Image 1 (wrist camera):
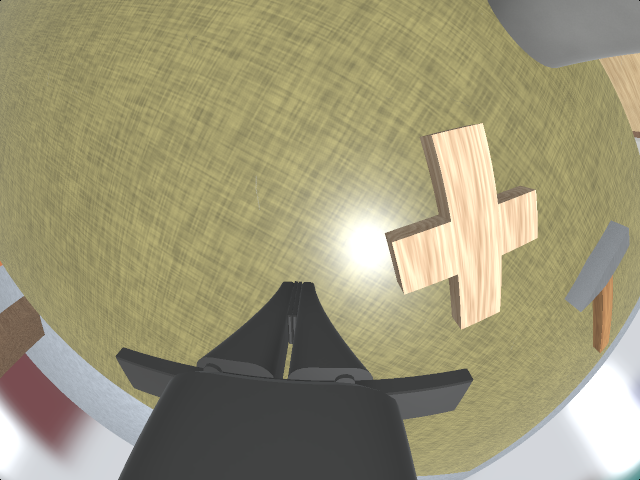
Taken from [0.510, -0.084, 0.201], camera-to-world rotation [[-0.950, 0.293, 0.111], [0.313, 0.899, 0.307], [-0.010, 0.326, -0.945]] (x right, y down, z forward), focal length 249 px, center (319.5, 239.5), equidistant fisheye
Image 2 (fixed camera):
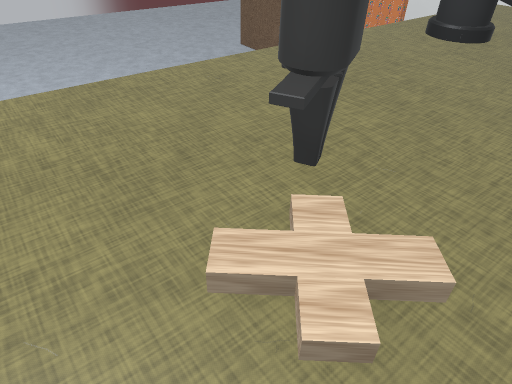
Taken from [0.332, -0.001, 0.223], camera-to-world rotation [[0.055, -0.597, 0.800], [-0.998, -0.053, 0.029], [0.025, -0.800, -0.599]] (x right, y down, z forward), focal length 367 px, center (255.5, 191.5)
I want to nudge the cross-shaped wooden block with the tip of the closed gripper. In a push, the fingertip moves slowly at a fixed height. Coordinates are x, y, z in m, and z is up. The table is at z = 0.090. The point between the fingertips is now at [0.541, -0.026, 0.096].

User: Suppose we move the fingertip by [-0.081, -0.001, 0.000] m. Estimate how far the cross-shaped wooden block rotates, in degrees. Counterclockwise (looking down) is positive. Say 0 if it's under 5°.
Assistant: 0

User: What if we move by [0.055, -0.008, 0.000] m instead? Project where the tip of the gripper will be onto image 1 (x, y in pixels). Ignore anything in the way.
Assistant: [202, 304]
